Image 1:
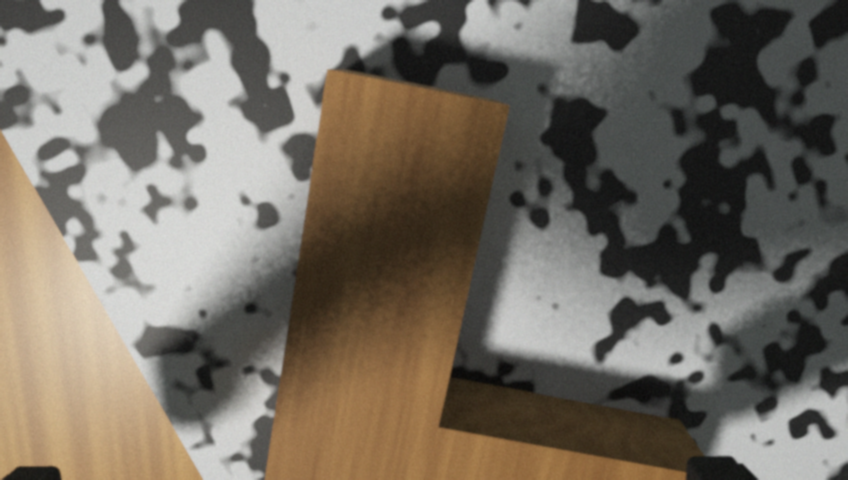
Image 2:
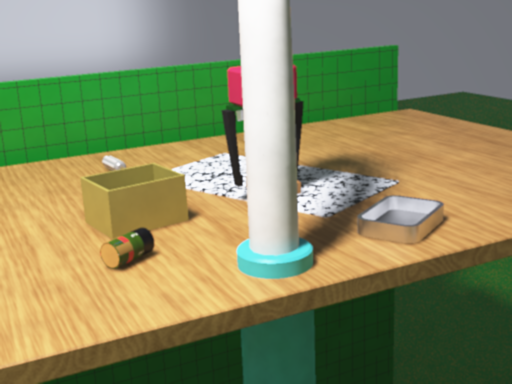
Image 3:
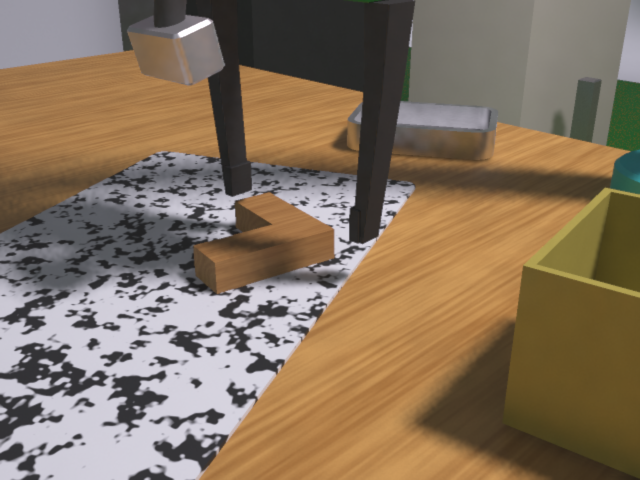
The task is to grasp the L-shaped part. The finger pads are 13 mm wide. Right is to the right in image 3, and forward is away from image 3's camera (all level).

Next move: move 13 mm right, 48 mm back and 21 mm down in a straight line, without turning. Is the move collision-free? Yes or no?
No
